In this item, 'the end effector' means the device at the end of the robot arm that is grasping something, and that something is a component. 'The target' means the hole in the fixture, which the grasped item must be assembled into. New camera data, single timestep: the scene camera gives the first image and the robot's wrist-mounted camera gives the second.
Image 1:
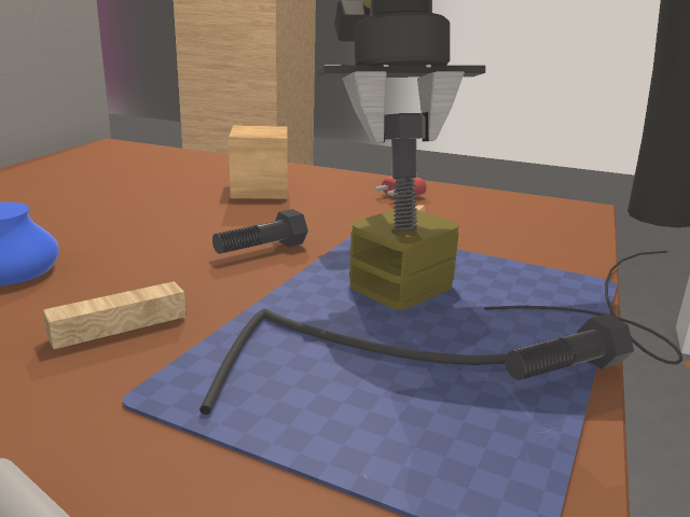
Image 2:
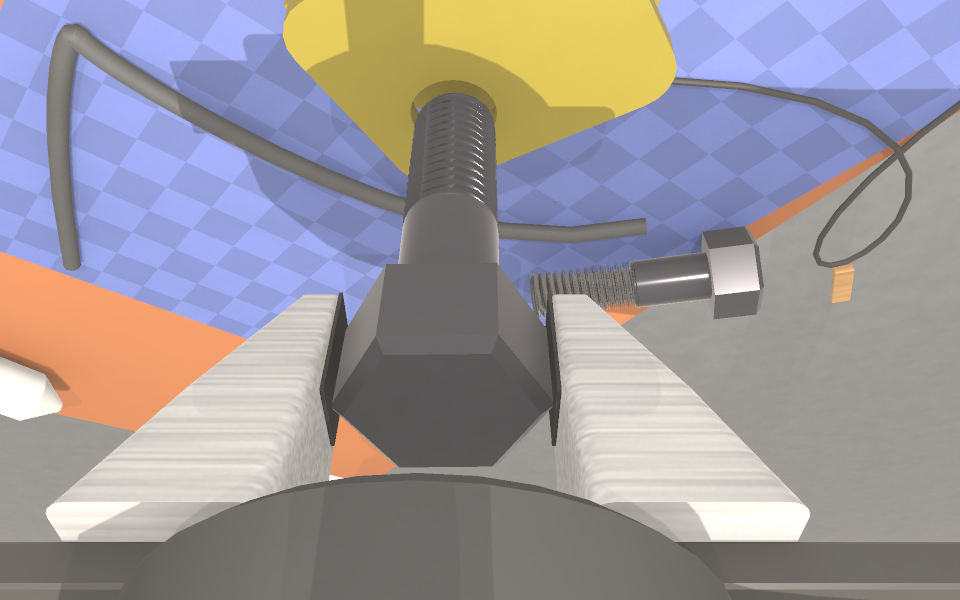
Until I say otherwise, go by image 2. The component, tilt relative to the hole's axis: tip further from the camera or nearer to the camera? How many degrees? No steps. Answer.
Further, 15°
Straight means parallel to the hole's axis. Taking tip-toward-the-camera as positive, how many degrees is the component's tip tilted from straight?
-15 degrees
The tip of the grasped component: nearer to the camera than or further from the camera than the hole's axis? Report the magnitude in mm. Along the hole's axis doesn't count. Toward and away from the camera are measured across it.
Further, 2.2 mm
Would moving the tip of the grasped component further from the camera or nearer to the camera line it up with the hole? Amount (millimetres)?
Nearer, 2.2 mm
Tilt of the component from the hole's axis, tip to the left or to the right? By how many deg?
Right, 1°
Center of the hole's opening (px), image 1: [404, 231]
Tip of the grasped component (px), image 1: [405, 229]
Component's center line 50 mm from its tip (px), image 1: [404, 166]
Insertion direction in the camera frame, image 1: [-0.04, 0.92, 0.39]
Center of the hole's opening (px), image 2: [453, 114]
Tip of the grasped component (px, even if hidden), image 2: [455, 128]
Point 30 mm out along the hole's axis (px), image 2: [451, 209]
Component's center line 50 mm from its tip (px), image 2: [449, 256]
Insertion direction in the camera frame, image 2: [0.00, -0.83, 0.55]
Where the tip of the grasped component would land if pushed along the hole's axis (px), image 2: [455, 120]
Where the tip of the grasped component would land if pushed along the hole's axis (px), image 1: [405, 232]
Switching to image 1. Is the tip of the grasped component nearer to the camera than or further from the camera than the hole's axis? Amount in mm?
Nearer, 2.0 mm
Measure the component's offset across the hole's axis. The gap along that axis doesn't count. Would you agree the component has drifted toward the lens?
Yes
